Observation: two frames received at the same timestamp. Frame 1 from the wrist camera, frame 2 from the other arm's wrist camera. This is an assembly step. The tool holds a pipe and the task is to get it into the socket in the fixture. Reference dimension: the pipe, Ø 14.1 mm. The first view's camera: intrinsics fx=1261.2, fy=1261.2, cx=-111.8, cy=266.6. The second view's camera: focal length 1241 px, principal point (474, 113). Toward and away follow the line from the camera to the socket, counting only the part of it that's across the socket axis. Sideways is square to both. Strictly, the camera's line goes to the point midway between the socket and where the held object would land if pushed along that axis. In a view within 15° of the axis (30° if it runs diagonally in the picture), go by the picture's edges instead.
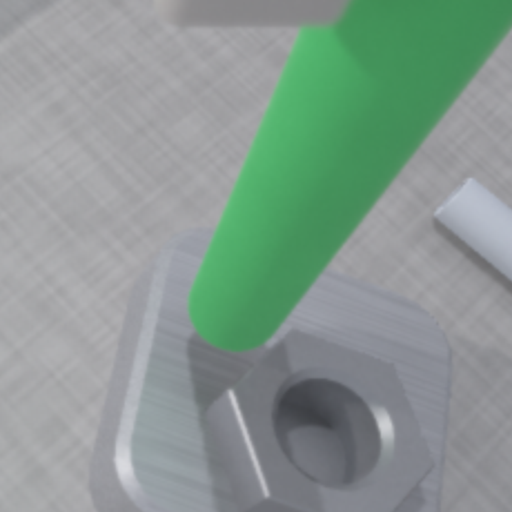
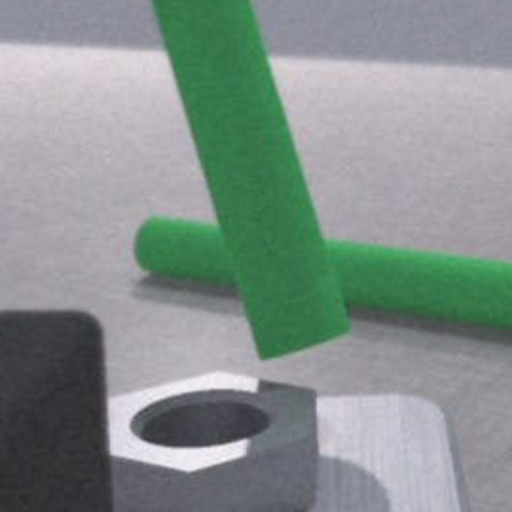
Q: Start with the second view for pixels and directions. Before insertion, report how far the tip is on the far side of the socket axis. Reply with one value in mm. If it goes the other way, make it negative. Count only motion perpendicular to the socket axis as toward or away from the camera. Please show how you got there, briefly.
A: The second view: tip at (305, 344), socket at (205, 417)
The first view: tip at (235, 305), socket at (333, 427)
Let g be the gap along the axis, d the offset away from the second view's camera, and s the offset to the right in the second view
s ≈ 14.2 mm
In the second view it looks 9.0 mm out along the axis: 0.92 g + 0.38 d - 0.02 s = 9.0
In the first view it looks -0.6 mm out along the axis: 0.58 g - 0.58 d + 0.58 s = -0.6
Solving: g = 2.7 mm, d = 17.9 mm
So: 17.9

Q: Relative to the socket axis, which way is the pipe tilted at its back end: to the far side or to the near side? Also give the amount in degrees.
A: far side, 15°
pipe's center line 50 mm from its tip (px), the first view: (296, 200)
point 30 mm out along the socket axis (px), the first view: (447, 350)
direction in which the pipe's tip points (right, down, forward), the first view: [0.12, 0.27, 0.96]
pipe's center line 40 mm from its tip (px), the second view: (227, 87)
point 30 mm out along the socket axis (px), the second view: (194, 196)
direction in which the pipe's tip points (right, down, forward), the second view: [0.30, 0.95, -0.04]
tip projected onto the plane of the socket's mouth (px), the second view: (306, 361)
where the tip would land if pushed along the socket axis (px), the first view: (228, 313)

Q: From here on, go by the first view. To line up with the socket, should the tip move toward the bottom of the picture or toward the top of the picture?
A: down

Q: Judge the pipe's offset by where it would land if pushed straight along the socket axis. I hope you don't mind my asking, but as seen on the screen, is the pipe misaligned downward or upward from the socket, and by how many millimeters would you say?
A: Upward, 22.8 mm
